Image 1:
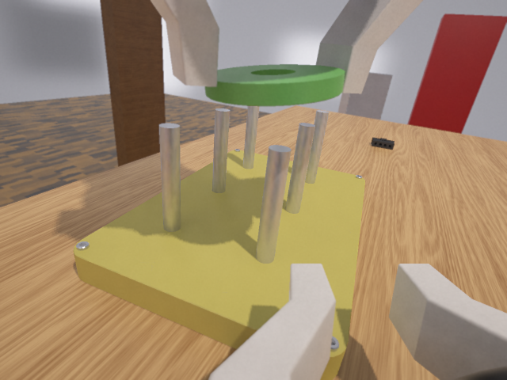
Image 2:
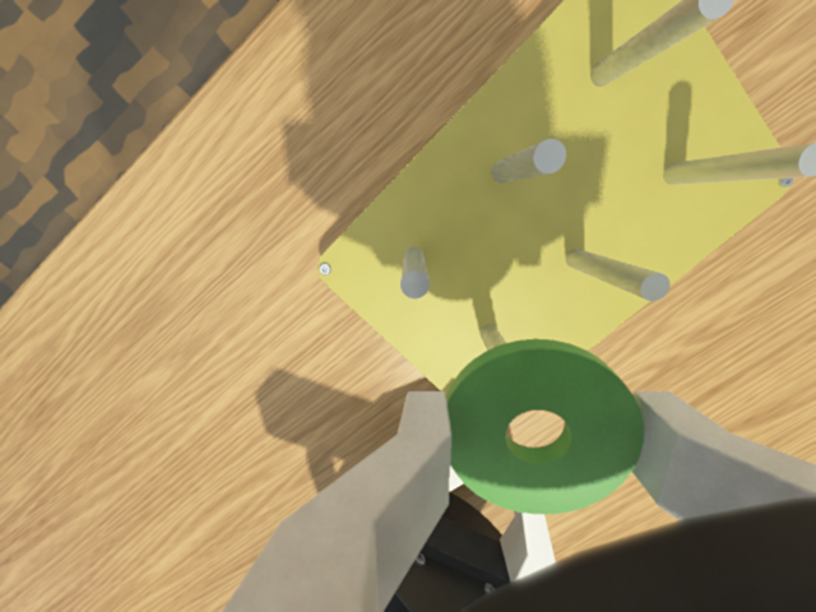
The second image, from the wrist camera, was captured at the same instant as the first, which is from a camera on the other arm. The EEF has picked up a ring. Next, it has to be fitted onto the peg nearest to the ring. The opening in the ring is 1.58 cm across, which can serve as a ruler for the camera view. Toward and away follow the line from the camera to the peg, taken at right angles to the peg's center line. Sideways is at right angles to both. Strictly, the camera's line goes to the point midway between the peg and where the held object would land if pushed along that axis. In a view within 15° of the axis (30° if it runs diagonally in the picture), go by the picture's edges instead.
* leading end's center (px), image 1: (273, 90)
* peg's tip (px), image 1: (279, 148)
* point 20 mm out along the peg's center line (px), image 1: (287, 95)
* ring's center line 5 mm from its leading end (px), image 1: (273, 76)
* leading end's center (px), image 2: (533, 422)
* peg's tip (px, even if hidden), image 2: (523, 392)
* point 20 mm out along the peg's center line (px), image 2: (545, 431)
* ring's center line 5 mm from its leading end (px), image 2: (536, 434)
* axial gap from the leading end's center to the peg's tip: 21 mm
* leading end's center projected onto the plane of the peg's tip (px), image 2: (511, 382)
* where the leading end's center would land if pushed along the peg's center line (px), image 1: (266, 145)

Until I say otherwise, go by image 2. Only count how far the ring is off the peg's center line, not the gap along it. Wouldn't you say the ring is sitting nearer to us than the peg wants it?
Yes

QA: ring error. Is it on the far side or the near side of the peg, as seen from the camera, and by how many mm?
Near side, 5 mm

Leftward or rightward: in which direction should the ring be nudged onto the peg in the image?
Rightward

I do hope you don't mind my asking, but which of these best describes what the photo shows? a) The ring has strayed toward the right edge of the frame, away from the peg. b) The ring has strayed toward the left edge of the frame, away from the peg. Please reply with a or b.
b

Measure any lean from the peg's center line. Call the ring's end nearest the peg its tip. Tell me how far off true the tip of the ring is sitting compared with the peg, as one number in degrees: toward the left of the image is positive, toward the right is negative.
-7.1°

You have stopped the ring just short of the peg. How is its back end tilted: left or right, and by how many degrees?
Left, 7.1°
